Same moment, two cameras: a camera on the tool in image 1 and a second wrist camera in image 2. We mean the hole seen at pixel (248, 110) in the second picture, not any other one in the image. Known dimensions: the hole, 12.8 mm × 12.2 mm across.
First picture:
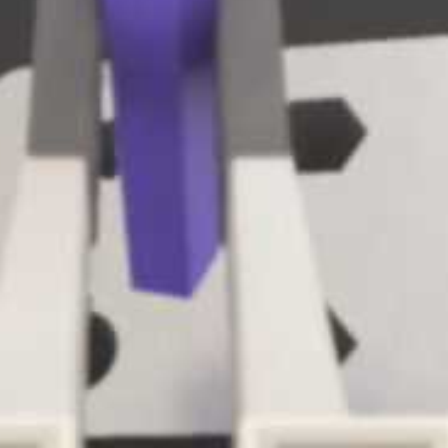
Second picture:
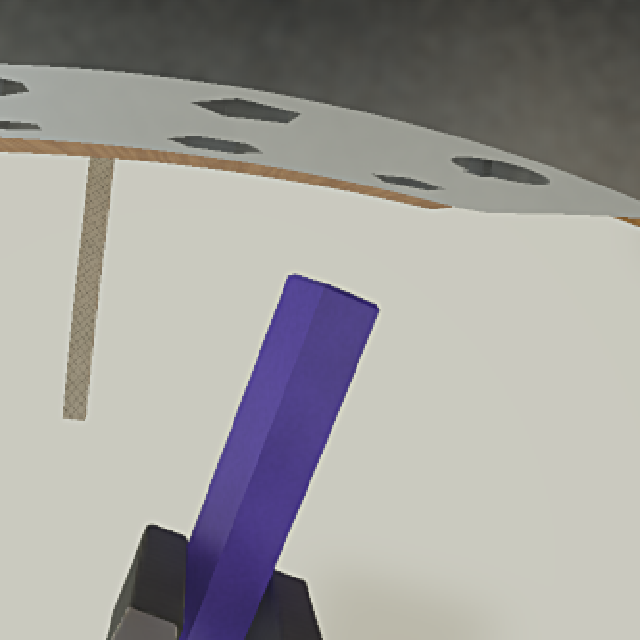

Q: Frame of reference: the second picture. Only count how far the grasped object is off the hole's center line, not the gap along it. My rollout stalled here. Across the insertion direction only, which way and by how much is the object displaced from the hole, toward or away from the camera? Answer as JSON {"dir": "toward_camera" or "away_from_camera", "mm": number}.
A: {"dir": "away_from_camera", "mm": 3.6}
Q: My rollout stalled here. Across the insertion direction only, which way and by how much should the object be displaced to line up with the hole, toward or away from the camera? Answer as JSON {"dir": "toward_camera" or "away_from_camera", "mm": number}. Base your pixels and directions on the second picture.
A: {"dir": "toward_camera", "mm": 3.6}
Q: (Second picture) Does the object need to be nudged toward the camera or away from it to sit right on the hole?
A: Toward it
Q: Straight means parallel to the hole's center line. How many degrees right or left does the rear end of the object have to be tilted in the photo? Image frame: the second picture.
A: 11.3° right.
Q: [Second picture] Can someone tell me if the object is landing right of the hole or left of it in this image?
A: It's landing right of it.
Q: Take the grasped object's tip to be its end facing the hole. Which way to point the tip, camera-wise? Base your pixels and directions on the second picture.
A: Toward the camera.
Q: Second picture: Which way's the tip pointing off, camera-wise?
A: Away from the camera.
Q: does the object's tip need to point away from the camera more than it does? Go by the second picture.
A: no
